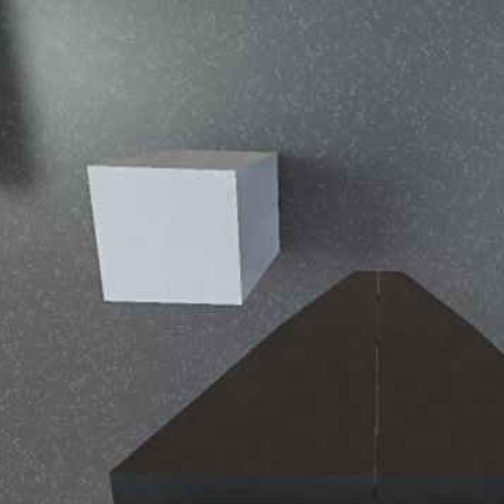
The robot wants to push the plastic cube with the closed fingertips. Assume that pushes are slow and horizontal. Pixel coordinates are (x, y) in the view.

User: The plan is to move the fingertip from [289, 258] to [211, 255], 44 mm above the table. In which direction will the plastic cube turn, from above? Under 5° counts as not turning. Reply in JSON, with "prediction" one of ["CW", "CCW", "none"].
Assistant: {"prediction": "CW"}

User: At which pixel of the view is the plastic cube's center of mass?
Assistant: [202, 216]

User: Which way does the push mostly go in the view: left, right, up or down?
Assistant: left
